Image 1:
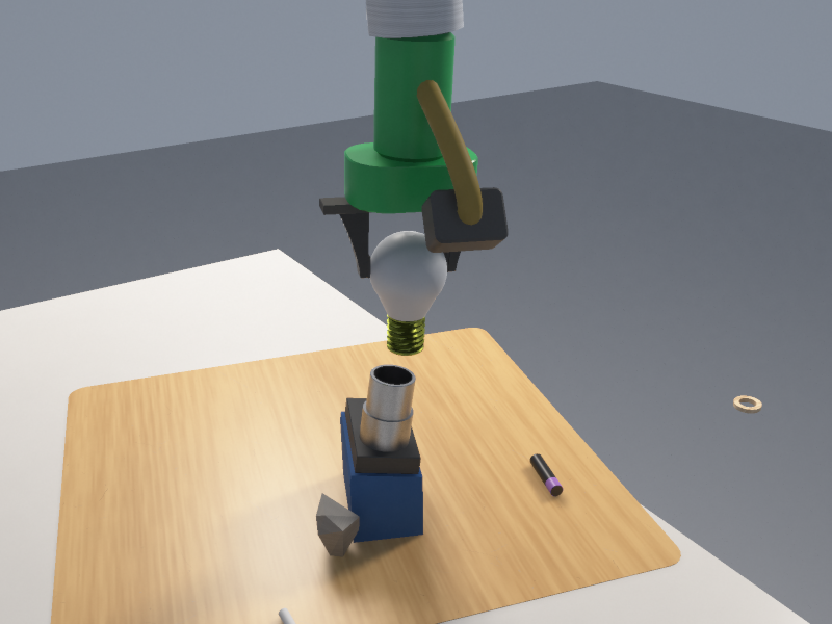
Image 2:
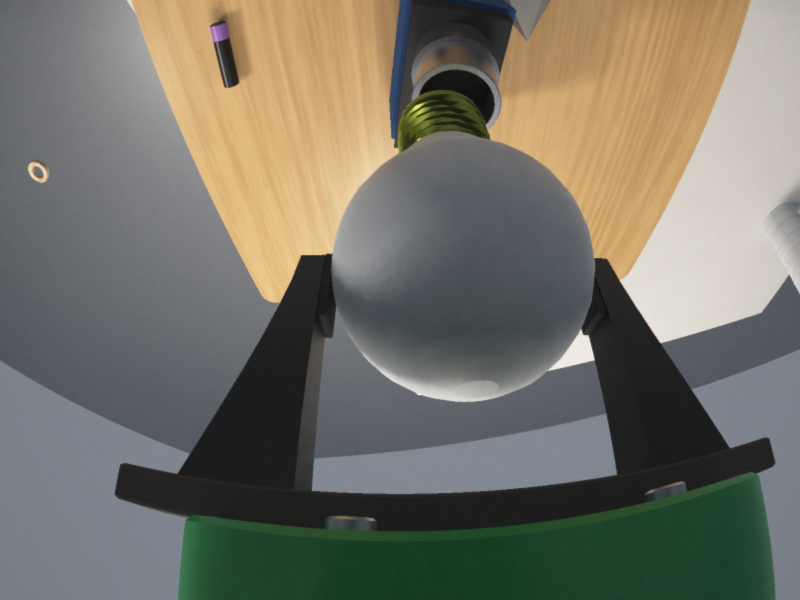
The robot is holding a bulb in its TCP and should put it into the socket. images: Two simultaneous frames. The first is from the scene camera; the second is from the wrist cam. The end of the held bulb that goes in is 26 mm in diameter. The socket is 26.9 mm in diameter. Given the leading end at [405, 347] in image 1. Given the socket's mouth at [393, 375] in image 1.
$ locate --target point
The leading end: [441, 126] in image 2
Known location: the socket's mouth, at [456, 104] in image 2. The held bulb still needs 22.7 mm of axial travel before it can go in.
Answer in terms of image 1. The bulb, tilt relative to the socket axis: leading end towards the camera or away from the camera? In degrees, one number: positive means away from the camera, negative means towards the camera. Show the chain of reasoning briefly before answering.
Leading end at [405, 347]
50 mm back along its center line: [407, 279]
If it were straight, that would be at [415, 279]
The difference has a component of 1.1 px towards the camera
At about 0.56 px/mm, that's 1.1 / 0.56 = 2.0 mm
Its rear end leans asin(2.0 / 50) = 2° that way, so its leading end points away from the camera
Final answer: 2
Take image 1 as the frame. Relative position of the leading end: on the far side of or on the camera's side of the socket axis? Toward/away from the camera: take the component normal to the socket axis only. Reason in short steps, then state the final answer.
Image 1: leading end at [405, 347], socket at [393, 375]
Image 2: leading end at [441, 126], socket at [456, 104]
Let g be the gap along the axis, d the offset away from image 1's camera, and s the offset to the right in image 1
s ≈ 5.6 mm
In image 1 it looks 19.5 mm out along the axis: 0.89 g + 0.47 d = 19.5
In image 2 it looks 6.8 mm out along the axis: 0.43 g + 0.83 d - 0.36 s = 6.8
Solving: g = 22.4 mm, d = -1.0 mm
Final answer: Camera's side
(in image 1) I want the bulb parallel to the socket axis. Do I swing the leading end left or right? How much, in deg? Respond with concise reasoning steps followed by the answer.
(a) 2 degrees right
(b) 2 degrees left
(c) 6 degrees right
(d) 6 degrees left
Leading end at [405, 347]
50 mm back along its center line: [407, 279]
If it were straight, that would be at [415, 279]
The difference has a component of 7.3 px left
At about 1.53 px/mm, that's 7.3 / 1.53 = 4.8 mm
Its rear end leans asin(4.8 / 50) = 6° that way, so its leading end points right
Final answer: d
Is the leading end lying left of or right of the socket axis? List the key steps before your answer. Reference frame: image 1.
Leading end at [405, 347], socket at [393, 375]
Gap along the axis ≈ 22.7 mm
Pushed straight in, it lands at [401, 377]
Its miss has a component of 8.2 px right
Scale that way ≈ 1.46 px/mm
Offset = 8.2 / 1.46 = 5.6 mm
Final answer: Right
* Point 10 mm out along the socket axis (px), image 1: [394, 362]
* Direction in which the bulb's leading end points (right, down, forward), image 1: [-0.04, 0.90, 0.43]
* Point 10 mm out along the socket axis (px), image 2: [456, 116]
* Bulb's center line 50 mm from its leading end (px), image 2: [459, 244]
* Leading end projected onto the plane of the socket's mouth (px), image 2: [442, 95]
